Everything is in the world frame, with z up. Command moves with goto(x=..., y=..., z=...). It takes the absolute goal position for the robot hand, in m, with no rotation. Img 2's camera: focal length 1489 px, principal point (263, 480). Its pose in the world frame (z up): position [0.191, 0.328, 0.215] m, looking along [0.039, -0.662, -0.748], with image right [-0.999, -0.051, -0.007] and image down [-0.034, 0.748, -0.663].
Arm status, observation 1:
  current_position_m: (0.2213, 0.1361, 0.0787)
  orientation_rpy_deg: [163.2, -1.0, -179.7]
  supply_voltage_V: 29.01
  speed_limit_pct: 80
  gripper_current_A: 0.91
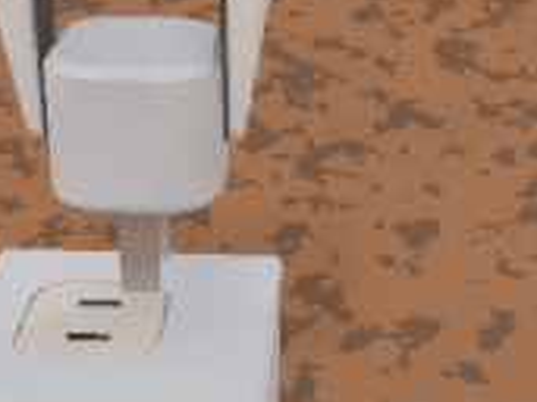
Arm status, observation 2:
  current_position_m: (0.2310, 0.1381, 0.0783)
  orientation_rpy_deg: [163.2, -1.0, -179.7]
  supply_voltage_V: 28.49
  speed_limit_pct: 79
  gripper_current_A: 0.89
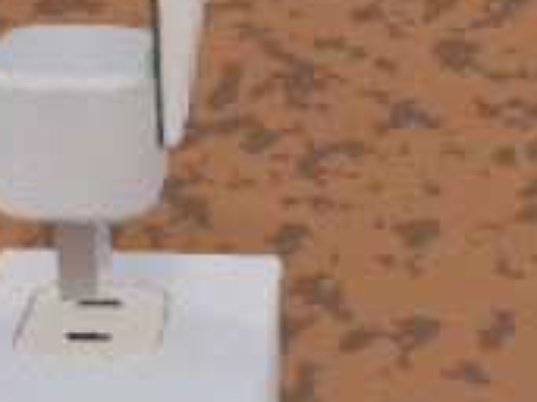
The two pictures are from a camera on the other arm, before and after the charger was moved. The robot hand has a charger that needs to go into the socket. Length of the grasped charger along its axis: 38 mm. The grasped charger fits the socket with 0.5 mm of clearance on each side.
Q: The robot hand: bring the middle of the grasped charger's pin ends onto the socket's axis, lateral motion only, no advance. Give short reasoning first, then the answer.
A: Now at (0.2310, 0.1381, 0.0783)
Move by (-0.0004, -0.0031, -0.0009)
x: 0.2310 - 0.0004 = 0.2306
y: 0.1381 - 0.0031 = 0.1350
z: 0.0783 - 0.0009 = 0.0774
Answer: goto(x=0.2306, y=0.1350, z=0.0774)
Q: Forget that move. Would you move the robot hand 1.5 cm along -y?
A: goto(x=0.2310, y=0.1231, z=0.0783)
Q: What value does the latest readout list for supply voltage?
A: 28.49 V
